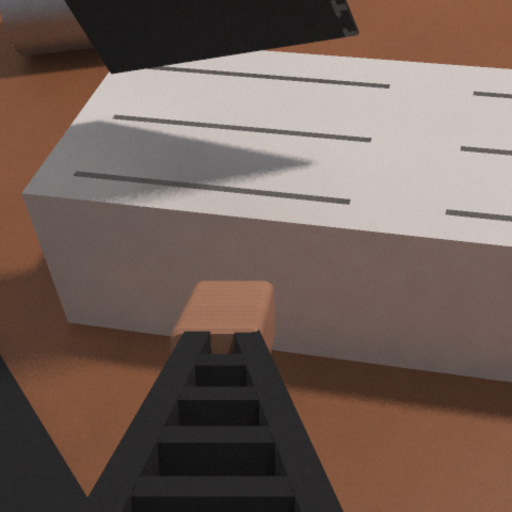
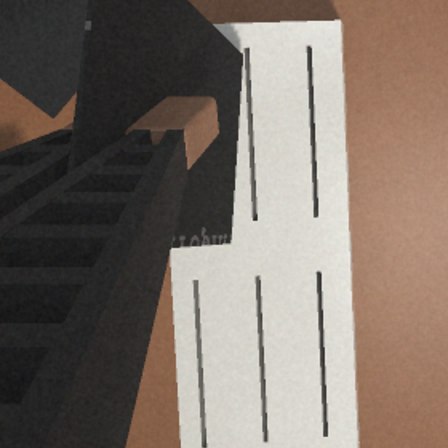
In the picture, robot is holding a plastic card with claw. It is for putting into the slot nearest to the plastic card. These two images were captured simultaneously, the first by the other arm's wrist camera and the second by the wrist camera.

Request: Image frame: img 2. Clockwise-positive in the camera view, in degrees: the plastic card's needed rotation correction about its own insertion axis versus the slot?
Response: -3°
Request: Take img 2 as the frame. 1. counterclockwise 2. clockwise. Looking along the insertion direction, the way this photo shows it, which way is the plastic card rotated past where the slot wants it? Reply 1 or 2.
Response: 2
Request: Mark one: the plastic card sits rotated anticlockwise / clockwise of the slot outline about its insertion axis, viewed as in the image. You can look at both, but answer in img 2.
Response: clockwise
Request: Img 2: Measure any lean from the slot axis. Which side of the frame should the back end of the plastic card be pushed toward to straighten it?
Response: Right
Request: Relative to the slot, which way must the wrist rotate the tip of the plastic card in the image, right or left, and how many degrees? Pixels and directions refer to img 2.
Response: Left, 6 degrees
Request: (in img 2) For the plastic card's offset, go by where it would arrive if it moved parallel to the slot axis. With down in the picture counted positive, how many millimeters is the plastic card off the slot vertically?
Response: 0.8 mm
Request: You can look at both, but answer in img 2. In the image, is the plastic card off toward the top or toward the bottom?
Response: Bottom
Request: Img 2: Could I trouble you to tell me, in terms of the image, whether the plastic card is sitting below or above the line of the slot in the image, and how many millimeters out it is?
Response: Below, 0.8 mm
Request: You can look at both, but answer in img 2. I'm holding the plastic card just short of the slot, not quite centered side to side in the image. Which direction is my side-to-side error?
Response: Leftward.
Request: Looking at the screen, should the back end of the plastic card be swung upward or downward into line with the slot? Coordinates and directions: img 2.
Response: downward
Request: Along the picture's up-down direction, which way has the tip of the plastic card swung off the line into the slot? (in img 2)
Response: Downward
